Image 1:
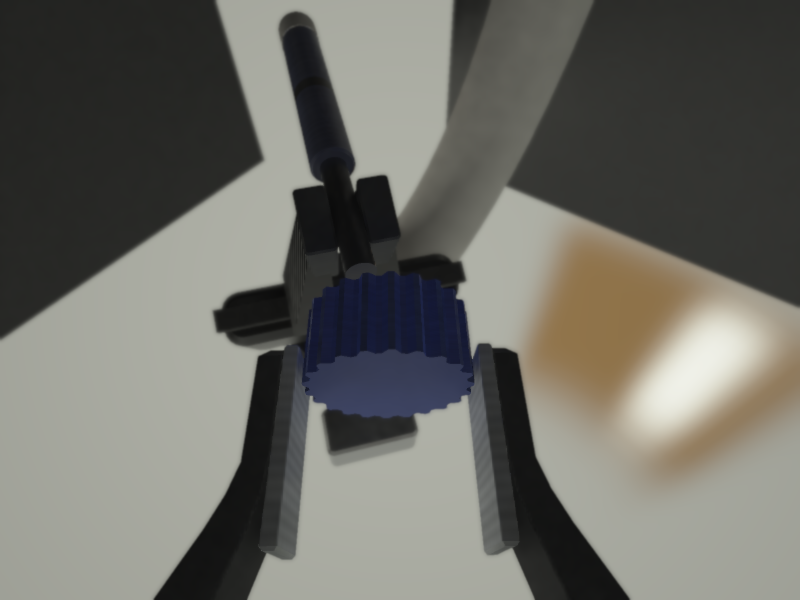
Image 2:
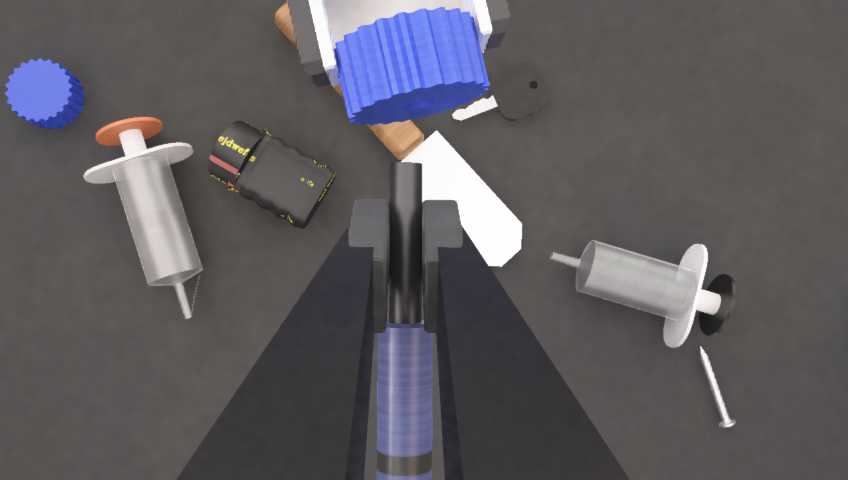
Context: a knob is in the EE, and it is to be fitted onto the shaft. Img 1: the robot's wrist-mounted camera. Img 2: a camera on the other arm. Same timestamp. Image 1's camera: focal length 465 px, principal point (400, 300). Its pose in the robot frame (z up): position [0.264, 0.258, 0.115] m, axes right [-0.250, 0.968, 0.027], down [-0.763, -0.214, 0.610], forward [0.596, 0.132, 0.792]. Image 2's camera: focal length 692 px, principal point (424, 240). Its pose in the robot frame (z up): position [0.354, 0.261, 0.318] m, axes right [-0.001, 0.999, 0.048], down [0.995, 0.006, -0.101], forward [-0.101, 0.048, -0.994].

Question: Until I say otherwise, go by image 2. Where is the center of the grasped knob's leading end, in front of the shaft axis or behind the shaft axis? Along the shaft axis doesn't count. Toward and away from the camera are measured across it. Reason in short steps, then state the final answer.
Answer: Image 2: leading end at (419, 104), shaft at (406, 164)
Image 1: leading end at (388, 317), shaft at (361, 273)
Let g be the gap along the axis, d the offset away from image 2's camera, and s the offset to the right in image 2
s ≈ 2.5 mm
In image 2 it looks 11.7 mm out along the axis: 0.99 g - 0.12 d = 11.7
In image 1 it looks 9.1 mm out along the axis: 0.81 g - 0.58 d + 0.06 s = 9.1
Solving: g = 12.0 mm, d = 1.3 mm
=> Behind

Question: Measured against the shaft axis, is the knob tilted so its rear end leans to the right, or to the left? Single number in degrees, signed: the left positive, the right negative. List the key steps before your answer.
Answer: Leading end at (419, 104)
10 mm back along its center line: (408, 55)
If it were straight, that would be at (419, 54)
The difference has a component of 11.6 px to the left
At about 5.03 px/mm, that's 11.6 / 5.03 = 2.3 mm
Its rear end leans asin(2.3 / 10) = 13° that way, so its leading end points to the right
=> 13
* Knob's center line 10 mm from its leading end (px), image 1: (388, 367)
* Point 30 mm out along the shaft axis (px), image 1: (399, 416)
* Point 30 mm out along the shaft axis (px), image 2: (407, 11)
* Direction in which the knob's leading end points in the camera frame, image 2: [0.23, 0.97, -0.01]
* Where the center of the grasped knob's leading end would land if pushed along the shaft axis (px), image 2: (419, 164)
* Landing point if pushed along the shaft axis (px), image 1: (373, 267)
